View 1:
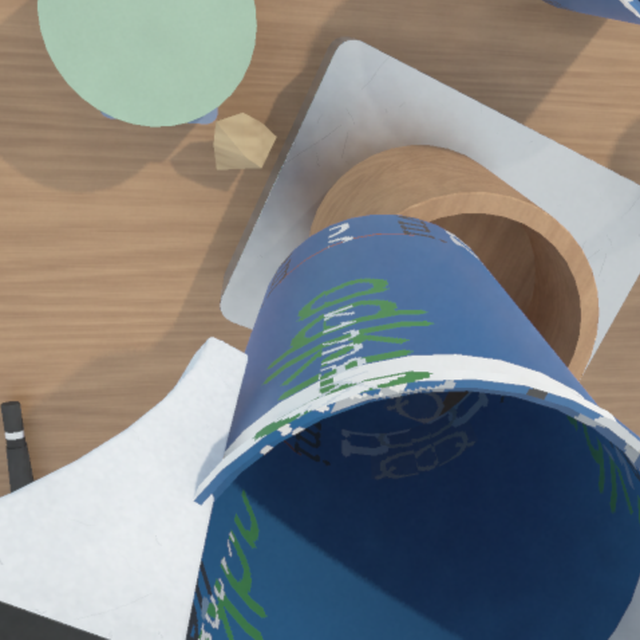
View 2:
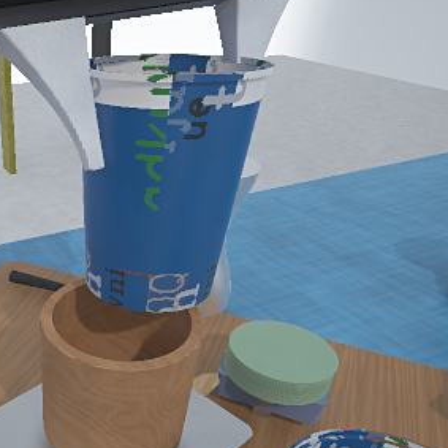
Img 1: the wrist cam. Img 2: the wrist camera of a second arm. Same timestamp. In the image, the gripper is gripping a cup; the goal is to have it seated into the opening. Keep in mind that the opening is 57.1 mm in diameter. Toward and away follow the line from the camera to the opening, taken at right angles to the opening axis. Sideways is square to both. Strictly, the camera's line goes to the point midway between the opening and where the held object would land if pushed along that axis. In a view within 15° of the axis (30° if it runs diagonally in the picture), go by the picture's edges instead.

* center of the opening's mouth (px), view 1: [466, 331]
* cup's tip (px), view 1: [381, 330]
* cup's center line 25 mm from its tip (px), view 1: [391, 386]
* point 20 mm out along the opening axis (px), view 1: [490, 369]
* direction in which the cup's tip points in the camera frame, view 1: [-0.14, -0.32, 0.94]
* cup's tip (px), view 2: [147, 280]
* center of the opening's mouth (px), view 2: [121, 316]
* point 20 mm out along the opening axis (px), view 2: [124, 274]
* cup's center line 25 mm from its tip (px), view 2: [153, 225]
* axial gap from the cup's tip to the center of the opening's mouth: 6.4 mm
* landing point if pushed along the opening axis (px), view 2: [146, 293]
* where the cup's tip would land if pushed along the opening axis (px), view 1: [377, 319]
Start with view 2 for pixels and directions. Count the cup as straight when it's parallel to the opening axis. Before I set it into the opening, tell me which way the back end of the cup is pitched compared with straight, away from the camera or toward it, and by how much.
Away from the camera by 4°
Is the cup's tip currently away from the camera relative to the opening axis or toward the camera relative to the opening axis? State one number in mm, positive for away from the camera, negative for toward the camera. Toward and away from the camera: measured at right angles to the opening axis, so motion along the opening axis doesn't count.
19.1
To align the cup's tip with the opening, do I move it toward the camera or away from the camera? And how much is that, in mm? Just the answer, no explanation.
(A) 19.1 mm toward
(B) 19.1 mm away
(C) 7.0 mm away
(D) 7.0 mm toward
A
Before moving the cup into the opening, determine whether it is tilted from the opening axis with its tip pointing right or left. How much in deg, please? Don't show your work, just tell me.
right, 1°
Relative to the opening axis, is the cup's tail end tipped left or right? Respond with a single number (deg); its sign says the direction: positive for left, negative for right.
1
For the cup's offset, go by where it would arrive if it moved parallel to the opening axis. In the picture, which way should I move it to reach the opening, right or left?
left
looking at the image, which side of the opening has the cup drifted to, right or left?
right
